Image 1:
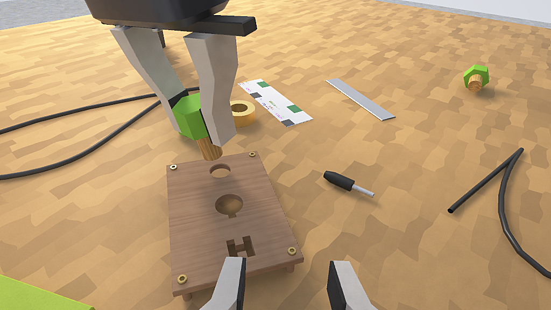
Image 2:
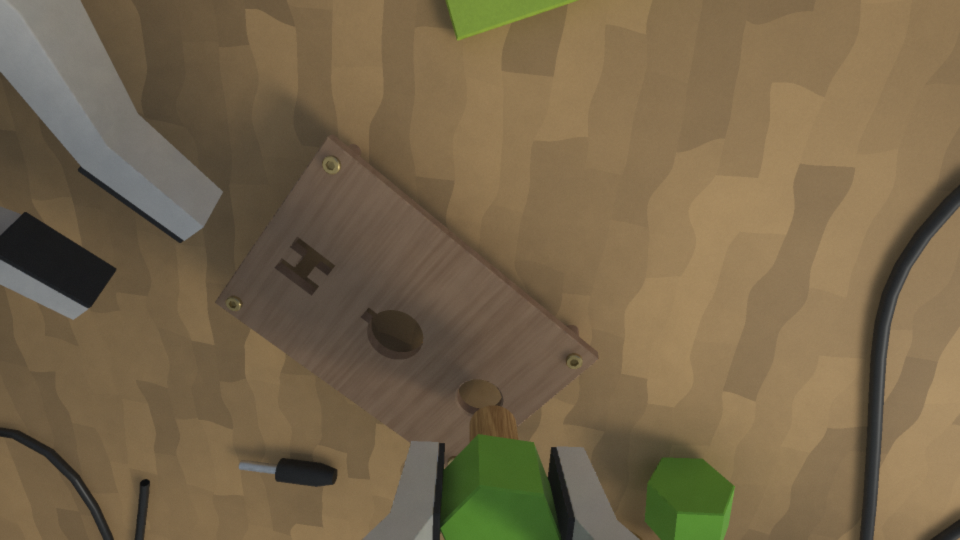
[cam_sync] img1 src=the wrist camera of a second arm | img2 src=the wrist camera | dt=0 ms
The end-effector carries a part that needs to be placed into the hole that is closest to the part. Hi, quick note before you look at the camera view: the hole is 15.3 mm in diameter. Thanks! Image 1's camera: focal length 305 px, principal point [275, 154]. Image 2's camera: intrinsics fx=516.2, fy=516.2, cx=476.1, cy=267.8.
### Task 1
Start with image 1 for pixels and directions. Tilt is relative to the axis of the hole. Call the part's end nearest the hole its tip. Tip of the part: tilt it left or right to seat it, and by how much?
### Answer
Left by 11°

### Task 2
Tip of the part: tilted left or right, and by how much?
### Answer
Right by 11°

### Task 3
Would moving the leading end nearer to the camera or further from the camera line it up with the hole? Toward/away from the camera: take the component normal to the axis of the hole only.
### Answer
Nearer

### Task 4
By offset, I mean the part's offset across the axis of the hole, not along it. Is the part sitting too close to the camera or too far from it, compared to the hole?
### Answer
Too far

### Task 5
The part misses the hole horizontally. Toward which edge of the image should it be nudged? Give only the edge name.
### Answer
right

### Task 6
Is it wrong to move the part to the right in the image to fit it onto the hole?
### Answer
No
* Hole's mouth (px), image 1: [220, 170]
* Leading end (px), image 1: [213, 154]
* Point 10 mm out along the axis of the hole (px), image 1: [219, 160]
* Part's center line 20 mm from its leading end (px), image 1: [205, 132]
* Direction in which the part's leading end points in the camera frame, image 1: [0.15, 0.76, 0.63]
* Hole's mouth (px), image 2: [479, 399]
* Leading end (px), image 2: [492, 425]
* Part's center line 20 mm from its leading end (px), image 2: [496, 467]
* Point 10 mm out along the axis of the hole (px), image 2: [475, 418]
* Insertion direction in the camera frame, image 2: [0.12, -0.40, 0.91]
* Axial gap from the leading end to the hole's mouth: 12.4 mm
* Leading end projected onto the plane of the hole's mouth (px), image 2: [496, 400]
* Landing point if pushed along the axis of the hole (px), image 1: [214, 167]
